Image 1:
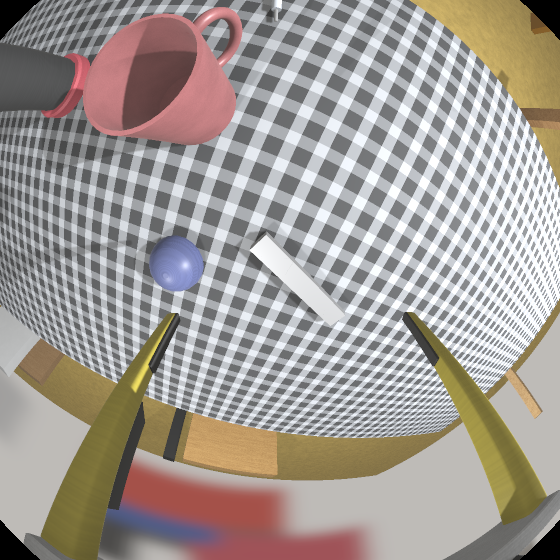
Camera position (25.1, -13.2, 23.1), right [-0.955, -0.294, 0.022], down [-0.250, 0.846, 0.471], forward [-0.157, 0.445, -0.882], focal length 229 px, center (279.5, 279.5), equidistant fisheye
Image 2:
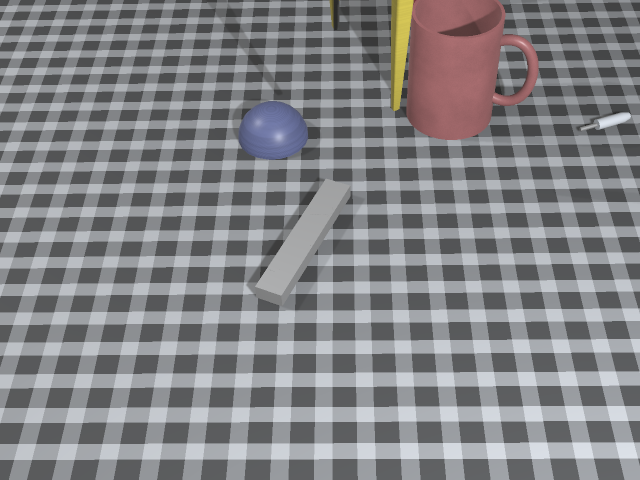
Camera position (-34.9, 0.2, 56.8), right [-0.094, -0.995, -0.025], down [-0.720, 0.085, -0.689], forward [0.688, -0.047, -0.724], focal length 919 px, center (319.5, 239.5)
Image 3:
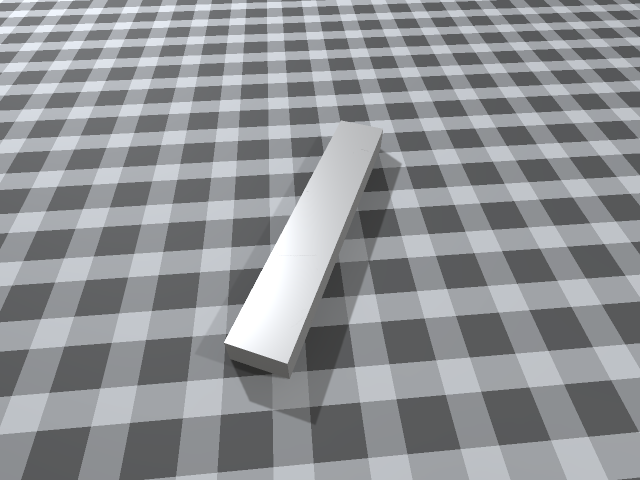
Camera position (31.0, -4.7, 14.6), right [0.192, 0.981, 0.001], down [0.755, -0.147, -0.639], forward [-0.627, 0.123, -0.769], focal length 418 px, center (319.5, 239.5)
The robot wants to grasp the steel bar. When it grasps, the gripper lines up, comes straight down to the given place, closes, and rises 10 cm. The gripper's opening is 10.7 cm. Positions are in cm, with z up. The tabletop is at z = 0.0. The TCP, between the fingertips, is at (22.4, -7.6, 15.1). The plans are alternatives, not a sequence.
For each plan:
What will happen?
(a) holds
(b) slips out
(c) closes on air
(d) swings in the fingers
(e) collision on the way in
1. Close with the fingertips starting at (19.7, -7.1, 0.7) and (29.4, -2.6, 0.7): b
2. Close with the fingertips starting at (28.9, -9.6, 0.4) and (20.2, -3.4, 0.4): e
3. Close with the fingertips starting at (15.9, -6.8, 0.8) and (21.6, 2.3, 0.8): a
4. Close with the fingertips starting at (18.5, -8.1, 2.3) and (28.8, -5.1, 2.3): c
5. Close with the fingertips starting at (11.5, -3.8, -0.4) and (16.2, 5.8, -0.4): e
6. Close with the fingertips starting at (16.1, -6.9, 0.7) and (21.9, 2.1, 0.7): a
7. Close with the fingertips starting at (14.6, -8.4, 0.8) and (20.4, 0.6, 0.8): a
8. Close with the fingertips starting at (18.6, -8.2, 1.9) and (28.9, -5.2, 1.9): c
